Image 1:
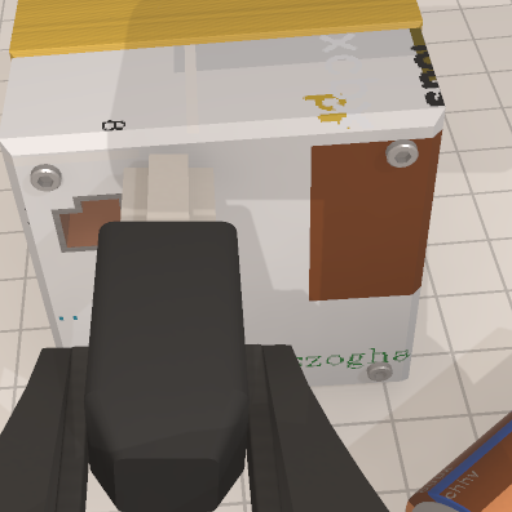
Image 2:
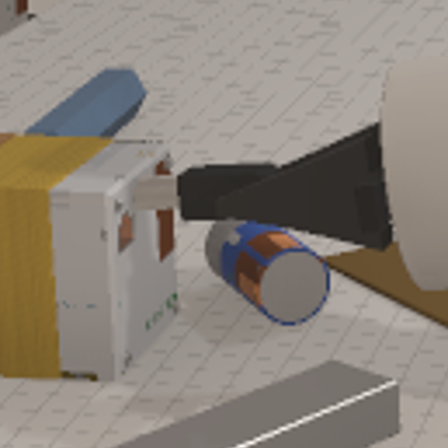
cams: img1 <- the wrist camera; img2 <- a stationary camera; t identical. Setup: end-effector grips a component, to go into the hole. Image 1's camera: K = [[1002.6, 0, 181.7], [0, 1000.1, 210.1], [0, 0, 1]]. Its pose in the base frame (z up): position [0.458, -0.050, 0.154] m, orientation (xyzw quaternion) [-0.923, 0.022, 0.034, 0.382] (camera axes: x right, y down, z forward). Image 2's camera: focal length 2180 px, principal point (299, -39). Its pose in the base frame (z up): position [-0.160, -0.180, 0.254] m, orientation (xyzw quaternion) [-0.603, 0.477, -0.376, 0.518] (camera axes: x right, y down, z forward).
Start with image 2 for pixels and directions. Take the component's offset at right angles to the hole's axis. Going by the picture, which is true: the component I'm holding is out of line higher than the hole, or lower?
higher
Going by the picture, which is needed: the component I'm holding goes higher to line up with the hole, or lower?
lower
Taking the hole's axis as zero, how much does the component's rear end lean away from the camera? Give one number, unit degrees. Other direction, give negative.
-2
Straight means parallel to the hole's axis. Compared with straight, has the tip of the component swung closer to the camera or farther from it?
farther
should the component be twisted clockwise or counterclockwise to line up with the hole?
counterclockwise
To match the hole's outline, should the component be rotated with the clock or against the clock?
against
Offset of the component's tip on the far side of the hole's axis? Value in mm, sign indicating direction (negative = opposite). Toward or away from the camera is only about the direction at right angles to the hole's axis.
+7
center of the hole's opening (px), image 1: (105, 228)
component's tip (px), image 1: (168, 186)
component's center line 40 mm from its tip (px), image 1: (166, 432)
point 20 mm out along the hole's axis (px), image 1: (98, 342)
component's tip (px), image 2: (140, 195)
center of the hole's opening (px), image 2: (125, 233)
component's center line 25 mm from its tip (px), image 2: (217, 192)
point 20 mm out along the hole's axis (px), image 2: (188, 236)
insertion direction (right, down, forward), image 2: [-0.96, -0.01, 0.27]
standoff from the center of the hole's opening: 2 mm
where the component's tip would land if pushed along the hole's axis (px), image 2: (134, 195)
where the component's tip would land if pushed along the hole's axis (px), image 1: (168, 176)
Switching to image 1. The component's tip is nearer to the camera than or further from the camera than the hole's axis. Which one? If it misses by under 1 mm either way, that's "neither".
nearer
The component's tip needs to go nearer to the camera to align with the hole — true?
no
